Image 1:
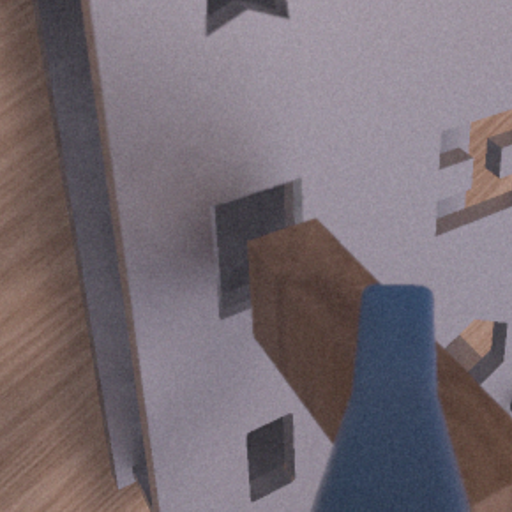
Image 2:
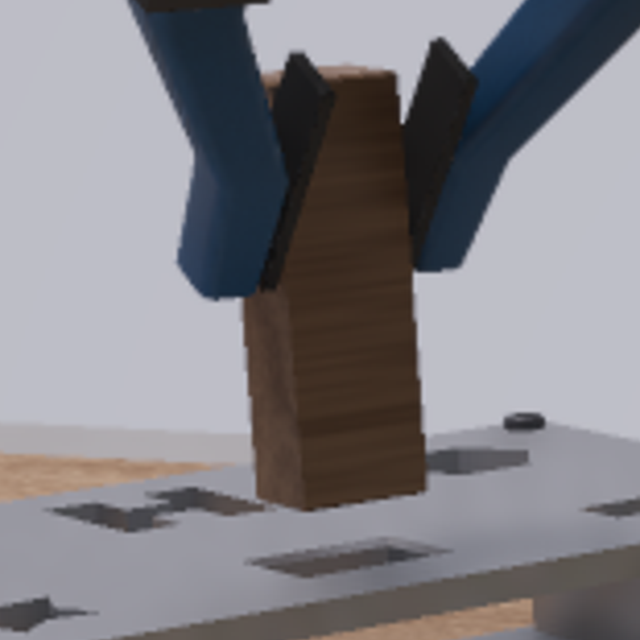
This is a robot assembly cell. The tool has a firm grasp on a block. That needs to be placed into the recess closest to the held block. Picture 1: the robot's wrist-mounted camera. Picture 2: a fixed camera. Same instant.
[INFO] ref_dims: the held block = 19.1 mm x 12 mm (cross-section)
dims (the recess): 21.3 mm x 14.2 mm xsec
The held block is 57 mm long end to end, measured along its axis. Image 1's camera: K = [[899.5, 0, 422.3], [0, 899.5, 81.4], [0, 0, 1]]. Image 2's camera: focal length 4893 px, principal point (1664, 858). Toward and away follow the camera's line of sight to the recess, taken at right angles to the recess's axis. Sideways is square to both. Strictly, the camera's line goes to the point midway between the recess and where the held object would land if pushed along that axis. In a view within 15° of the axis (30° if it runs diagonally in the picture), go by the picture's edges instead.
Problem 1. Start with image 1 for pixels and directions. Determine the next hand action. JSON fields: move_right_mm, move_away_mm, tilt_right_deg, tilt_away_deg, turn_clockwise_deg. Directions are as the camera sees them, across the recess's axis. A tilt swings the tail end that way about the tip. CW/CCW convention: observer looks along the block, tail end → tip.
{"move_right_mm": 0.0, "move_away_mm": 0.0, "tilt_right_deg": 0, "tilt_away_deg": 0, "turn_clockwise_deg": 0}
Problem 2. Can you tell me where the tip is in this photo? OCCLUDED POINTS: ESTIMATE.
(282, 275)
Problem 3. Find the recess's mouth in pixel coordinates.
(260, 249)
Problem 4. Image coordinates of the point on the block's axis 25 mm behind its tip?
(363, 370)
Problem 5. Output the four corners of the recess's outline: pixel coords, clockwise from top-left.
(217, 209), (296, 184), (299, 284), (225, 313)
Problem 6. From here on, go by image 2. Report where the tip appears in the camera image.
(343, 497)
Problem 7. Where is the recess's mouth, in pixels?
(347, 556)
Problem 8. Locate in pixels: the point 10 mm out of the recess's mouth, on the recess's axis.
(342, 484)
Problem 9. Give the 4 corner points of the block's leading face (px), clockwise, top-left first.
(263, 501), (379, 483), (423, 493), (306, 512)
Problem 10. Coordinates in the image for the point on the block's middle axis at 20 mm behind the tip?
(332, 352)
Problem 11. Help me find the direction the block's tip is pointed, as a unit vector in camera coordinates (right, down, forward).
[0.01, 0.96, 0.27]
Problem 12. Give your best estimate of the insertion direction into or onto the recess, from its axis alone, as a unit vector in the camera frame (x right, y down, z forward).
[0.01, 0.96, 0.27]
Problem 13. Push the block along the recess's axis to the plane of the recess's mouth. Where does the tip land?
(347, 556)
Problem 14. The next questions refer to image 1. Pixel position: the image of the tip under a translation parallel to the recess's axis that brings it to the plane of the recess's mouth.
(260, 249)
